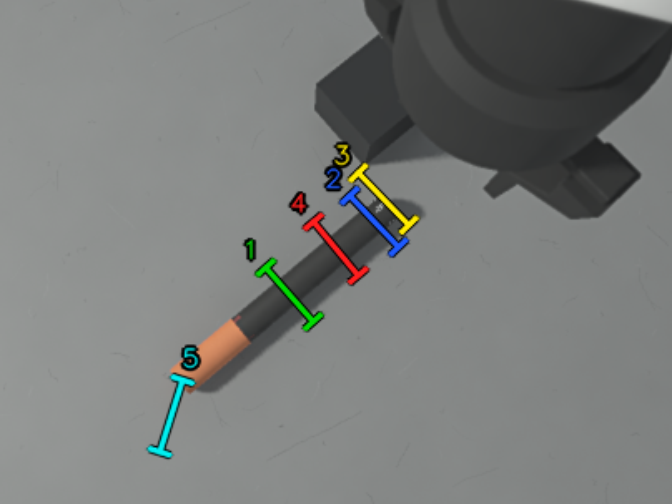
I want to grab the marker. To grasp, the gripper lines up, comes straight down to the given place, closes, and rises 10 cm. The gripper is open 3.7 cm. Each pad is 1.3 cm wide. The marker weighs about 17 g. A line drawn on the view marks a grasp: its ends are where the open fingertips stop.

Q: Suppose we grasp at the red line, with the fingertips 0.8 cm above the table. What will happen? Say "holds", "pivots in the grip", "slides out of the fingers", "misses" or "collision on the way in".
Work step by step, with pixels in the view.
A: Open fingertips: (313, 221) and (358, 275)
Way in: clear.
The fingers overlap it by 0.8 cm from their tips.
Width at the pads: 1.5 cm
Once gripped, the pads press on it head-on.
Weight: about 17 g
Center of mass: (284, 293), 3.6 cm horizontally from the middle of where it's gripped
The pads can hold that.
Answer: holds
